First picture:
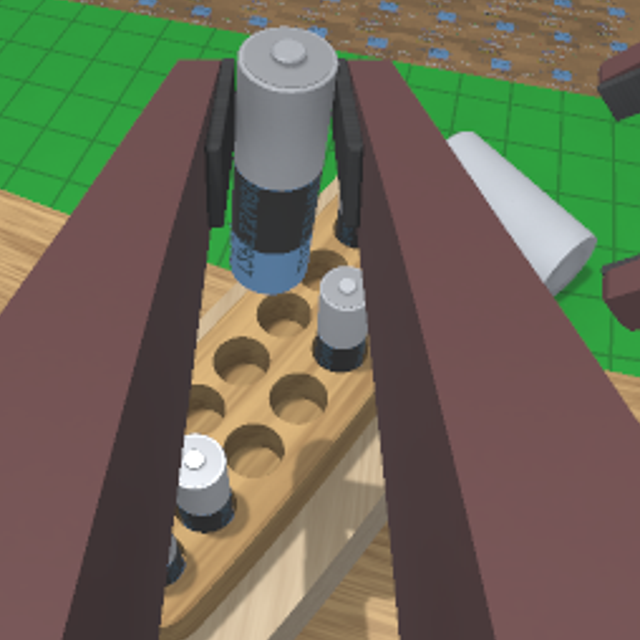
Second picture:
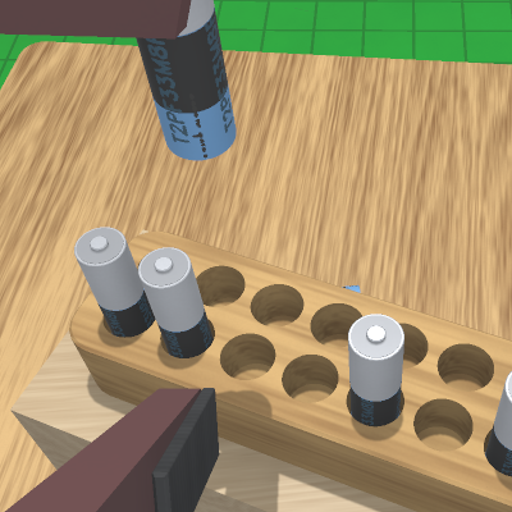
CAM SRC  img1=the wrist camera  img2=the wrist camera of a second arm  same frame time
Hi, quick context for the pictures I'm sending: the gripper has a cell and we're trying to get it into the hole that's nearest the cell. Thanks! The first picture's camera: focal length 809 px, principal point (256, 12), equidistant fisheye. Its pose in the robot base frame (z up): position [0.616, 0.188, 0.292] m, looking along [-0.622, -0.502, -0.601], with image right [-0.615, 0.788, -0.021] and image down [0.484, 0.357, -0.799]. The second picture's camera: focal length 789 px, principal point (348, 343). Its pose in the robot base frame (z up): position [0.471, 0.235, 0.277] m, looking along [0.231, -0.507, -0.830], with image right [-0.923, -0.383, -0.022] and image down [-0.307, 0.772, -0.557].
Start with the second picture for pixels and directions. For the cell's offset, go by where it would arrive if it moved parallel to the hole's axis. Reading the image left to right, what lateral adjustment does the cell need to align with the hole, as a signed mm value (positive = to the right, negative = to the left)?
-1.1 mm
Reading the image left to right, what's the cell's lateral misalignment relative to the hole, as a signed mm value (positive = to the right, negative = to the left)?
+1.1 mm
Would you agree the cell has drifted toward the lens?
Yes
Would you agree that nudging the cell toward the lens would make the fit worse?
Yes
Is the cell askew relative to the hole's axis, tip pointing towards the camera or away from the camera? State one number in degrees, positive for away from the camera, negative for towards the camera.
4
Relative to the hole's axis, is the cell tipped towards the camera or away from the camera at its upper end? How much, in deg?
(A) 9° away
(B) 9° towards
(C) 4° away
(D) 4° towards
D
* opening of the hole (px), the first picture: (253, 450)
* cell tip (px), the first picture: (268, 263)
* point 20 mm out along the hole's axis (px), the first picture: (251, 421)
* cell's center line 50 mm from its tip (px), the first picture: (288, 56)
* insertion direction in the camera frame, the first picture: [0.02, 0.80, 0.60]
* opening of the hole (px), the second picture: (247, 356)
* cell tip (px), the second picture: (201, 135)
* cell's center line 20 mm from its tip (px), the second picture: (182, 54)
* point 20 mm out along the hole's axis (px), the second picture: (238, 317)
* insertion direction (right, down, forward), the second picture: [0.02, 0.56, 0.83]
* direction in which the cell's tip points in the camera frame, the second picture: [0.01, 0.50, 0.87]
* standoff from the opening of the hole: 88.9 mm
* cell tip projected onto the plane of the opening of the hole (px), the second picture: (254, 368)
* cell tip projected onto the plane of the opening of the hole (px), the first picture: (271, 446)
